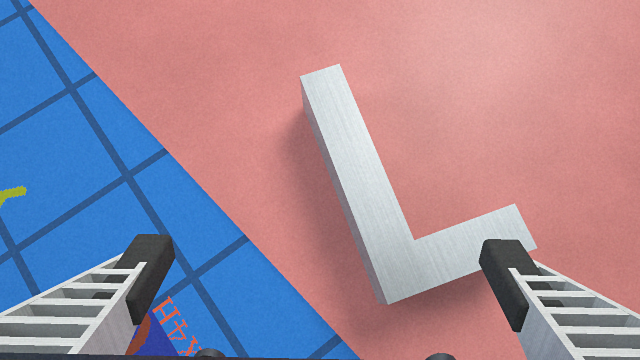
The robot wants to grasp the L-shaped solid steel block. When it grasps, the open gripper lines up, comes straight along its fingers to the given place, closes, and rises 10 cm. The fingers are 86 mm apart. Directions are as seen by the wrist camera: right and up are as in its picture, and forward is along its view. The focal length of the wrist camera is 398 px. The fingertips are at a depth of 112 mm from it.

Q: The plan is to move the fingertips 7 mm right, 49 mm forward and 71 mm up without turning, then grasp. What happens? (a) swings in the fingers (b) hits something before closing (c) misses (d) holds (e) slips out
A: c

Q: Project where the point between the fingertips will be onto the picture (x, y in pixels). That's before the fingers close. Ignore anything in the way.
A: (342, 51)

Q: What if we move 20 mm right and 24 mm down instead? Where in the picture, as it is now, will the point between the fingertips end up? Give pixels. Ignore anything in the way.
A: (396, 334)
